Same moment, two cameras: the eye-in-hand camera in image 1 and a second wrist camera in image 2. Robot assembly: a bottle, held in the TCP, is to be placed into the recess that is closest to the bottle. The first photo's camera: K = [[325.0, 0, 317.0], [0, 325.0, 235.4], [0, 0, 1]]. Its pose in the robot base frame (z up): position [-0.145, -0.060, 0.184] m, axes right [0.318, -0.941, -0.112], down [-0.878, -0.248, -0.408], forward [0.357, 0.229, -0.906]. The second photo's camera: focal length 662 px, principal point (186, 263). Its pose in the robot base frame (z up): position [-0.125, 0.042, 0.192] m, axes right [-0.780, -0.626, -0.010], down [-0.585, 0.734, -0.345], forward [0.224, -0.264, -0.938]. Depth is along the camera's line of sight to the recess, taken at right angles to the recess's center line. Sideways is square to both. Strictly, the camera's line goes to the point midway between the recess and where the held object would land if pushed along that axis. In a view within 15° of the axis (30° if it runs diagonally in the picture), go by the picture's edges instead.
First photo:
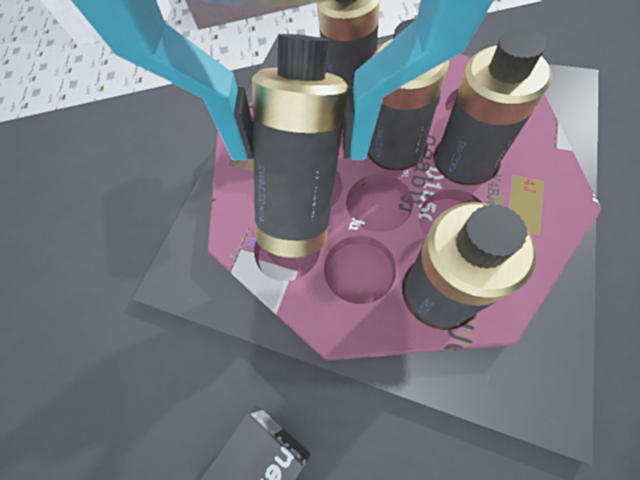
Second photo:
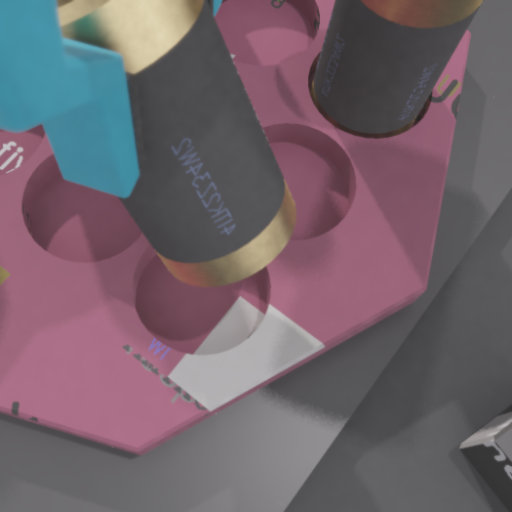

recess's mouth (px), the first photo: (286, 248)
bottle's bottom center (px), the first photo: (290, 237)
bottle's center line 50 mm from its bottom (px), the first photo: (297, 135)
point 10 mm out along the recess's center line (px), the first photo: (283, 241)
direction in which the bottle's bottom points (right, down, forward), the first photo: [-0.10, 0.81, 0.58]
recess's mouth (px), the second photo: (201, 286)
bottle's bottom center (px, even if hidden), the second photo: (230, 235)
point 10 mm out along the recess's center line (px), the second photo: (201, 274)
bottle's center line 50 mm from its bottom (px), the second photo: (136, 65)
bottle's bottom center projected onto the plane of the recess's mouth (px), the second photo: (225, 269)
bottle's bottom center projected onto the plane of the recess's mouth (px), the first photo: (299, 255)
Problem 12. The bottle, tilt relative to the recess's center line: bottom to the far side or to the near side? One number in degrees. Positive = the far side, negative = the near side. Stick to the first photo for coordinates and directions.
-23
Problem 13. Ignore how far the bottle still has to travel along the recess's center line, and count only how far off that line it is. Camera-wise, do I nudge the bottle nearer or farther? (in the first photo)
farther
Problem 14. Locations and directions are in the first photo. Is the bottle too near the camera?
Yes
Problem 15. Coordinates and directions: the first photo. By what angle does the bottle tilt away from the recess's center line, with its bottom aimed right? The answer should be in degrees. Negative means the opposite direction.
-23
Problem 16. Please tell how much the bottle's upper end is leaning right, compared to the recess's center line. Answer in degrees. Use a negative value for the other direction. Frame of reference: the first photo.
23
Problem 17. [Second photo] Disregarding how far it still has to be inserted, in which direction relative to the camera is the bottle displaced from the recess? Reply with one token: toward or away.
away
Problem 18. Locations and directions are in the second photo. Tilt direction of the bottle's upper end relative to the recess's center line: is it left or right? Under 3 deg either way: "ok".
left
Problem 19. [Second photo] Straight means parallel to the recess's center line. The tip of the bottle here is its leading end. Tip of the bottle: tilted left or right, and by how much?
Right by 26°
